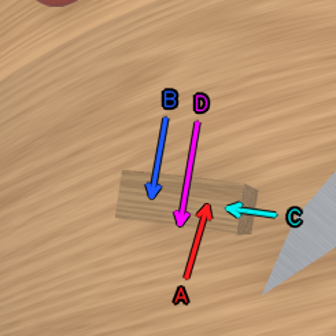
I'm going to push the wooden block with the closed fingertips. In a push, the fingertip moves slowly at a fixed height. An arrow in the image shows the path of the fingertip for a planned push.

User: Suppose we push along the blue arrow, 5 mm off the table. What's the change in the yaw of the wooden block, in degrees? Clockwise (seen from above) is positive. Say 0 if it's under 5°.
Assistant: -29
